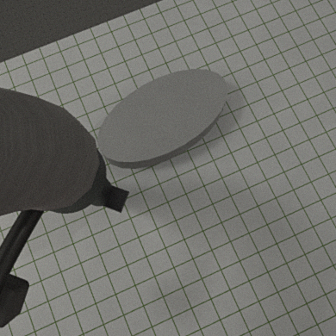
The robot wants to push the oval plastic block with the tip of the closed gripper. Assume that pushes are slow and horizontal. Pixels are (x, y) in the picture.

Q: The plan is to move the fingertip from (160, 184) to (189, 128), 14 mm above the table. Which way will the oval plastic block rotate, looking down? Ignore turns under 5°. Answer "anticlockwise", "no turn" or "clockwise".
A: anticlockwise
